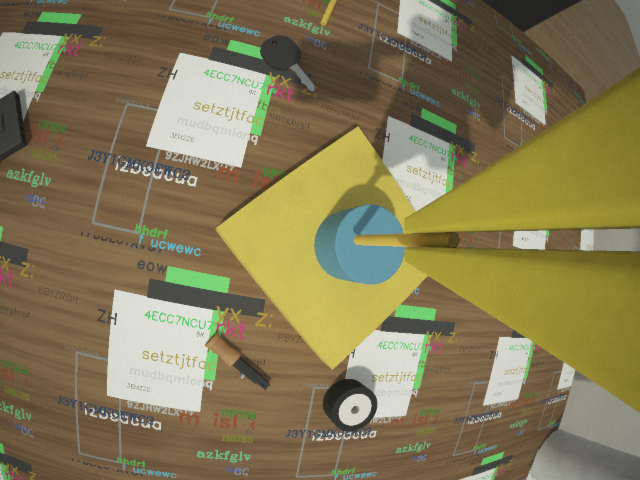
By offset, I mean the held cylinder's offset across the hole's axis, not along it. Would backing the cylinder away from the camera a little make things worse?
No
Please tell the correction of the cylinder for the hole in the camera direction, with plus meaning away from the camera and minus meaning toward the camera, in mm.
+6.1 mm
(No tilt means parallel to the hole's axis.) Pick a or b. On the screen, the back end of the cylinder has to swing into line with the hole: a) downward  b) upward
b
